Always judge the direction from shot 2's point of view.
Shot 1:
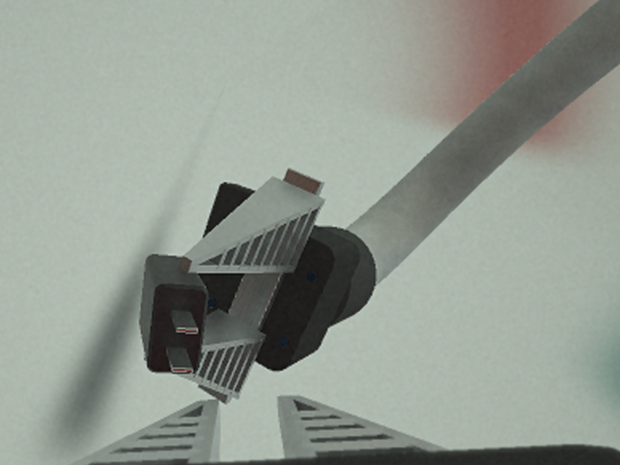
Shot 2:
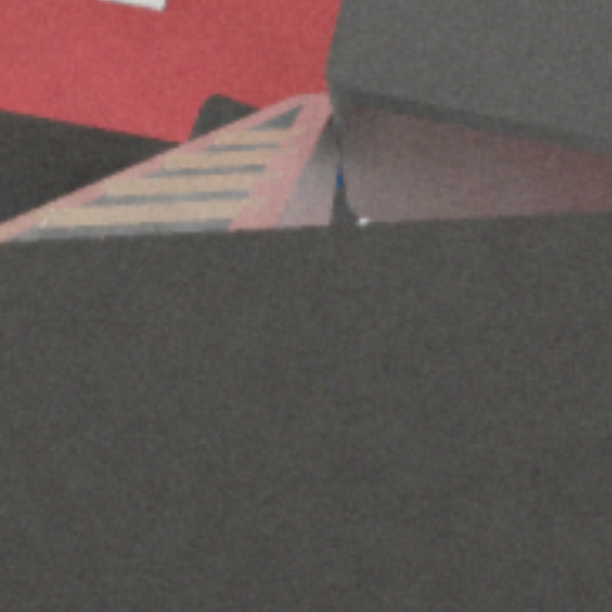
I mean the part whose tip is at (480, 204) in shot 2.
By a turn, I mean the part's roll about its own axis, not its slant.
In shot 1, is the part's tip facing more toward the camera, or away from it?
Toward

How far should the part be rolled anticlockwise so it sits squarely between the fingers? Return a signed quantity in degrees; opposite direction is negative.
13

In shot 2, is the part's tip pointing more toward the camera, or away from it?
Away
